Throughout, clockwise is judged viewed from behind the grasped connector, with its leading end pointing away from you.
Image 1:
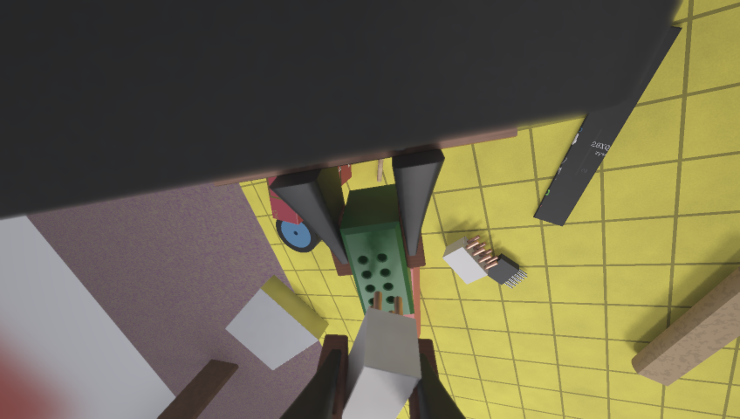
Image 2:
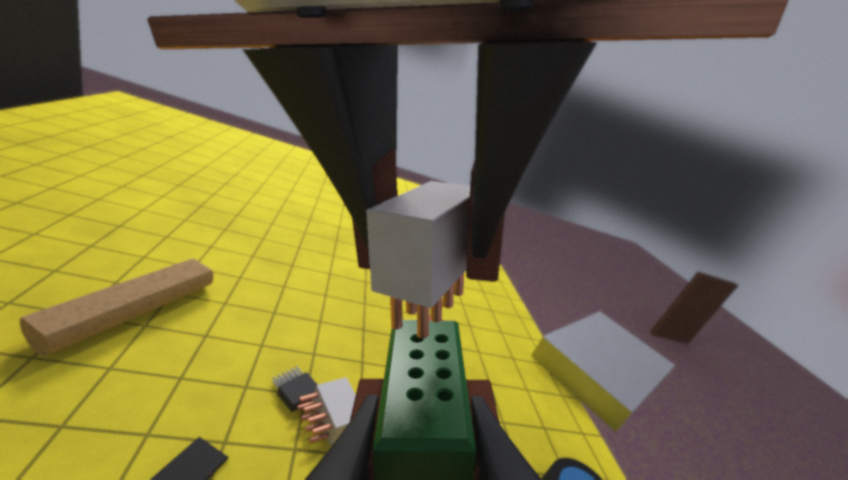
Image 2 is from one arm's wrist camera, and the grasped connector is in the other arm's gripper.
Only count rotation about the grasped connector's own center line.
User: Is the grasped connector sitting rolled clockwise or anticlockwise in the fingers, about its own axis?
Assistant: Clockwise
